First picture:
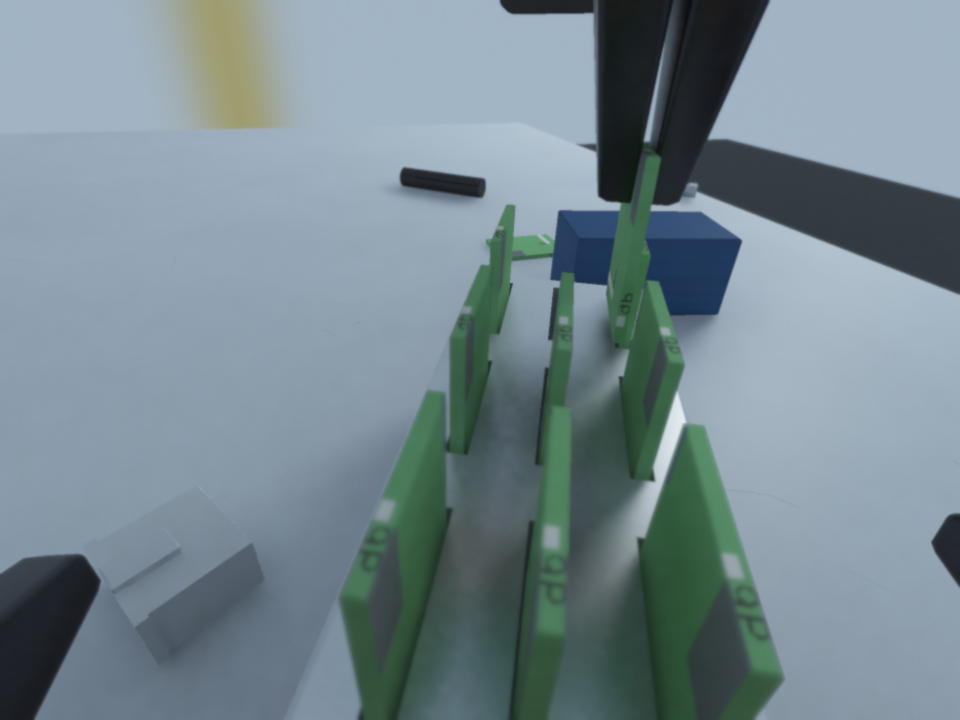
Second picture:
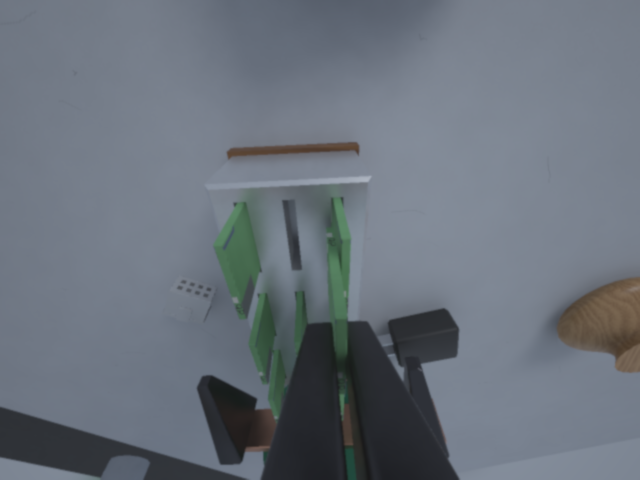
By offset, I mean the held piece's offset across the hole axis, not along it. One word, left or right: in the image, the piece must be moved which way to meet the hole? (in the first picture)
left

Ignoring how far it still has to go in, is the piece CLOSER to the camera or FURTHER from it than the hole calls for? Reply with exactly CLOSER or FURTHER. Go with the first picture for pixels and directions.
CLOSER

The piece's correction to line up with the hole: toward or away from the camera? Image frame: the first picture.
Away

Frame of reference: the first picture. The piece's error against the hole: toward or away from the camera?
Toward

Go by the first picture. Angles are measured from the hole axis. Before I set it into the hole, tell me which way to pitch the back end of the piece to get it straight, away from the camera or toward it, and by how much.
Toward the camera by 3°
